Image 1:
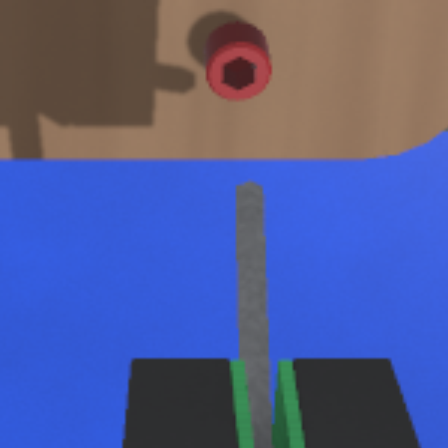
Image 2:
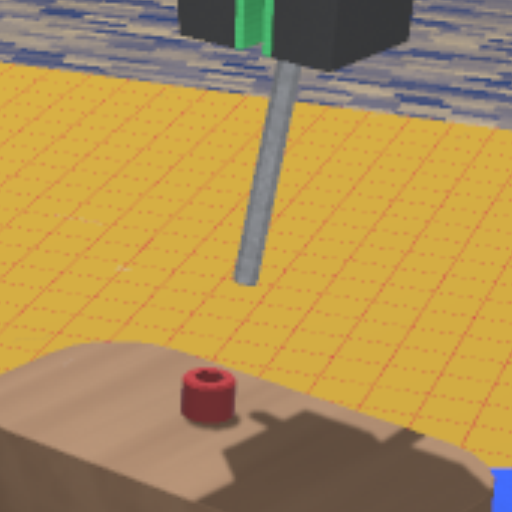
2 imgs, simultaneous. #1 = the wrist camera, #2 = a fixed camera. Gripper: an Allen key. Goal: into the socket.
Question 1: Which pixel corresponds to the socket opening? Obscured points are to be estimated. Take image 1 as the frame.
(238, 73)
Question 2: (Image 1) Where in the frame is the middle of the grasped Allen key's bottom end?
(249, 190)
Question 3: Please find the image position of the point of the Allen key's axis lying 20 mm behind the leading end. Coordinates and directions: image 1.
(253, 334)
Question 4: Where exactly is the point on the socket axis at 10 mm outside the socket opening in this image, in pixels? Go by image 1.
(245, 123)
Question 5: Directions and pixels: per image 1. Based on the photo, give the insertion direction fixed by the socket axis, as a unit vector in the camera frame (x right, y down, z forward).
[0.00, -0.67, 0.74]
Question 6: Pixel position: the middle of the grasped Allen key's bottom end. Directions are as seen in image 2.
(244, 283)
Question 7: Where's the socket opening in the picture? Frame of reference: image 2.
(209, 376)
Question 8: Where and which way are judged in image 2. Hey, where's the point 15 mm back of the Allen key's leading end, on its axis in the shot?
(267, 171)
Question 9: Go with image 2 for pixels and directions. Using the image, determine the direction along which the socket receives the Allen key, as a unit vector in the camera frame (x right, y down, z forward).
[-0.03, 0.94, 0.34]
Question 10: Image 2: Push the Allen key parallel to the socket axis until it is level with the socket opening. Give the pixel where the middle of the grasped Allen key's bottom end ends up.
(240, 357)
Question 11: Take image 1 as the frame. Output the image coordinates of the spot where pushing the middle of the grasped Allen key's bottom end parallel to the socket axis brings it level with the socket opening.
(242, 137)
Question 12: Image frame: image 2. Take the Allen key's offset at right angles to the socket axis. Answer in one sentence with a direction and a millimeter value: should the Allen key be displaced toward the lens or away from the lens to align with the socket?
It should be displaced 6.9 mm toward the lens.
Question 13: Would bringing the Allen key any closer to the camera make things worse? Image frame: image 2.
No
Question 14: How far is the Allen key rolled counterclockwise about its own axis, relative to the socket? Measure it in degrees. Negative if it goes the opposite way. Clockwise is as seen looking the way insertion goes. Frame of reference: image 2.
0
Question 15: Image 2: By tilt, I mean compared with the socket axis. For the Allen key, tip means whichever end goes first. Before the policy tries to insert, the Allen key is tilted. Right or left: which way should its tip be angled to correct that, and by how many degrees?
Right, 8 degrees
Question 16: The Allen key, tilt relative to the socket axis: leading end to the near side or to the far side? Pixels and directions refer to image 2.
Near side
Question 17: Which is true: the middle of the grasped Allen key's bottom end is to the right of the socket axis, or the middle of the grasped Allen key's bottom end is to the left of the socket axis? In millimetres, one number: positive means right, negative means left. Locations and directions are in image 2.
3.9
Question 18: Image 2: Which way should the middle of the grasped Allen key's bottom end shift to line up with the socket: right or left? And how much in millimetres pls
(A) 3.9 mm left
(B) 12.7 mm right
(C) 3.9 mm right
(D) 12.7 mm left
A
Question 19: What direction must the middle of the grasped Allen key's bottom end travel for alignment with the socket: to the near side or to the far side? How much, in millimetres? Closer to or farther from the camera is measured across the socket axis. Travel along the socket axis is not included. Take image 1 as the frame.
7.9 mm to the near side
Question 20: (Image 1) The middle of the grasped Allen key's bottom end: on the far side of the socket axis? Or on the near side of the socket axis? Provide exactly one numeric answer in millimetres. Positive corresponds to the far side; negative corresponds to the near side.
7.9
